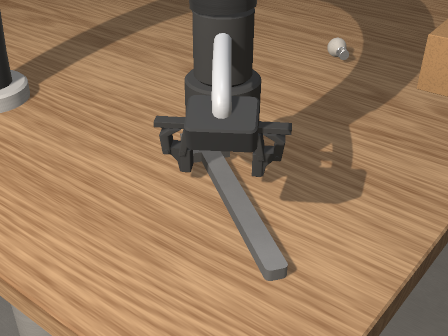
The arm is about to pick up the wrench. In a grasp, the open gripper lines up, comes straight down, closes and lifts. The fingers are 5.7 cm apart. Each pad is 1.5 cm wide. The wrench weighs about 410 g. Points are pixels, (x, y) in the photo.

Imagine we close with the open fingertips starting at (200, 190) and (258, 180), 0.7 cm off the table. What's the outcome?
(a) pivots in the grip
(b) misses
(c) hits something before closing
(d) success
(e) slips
d
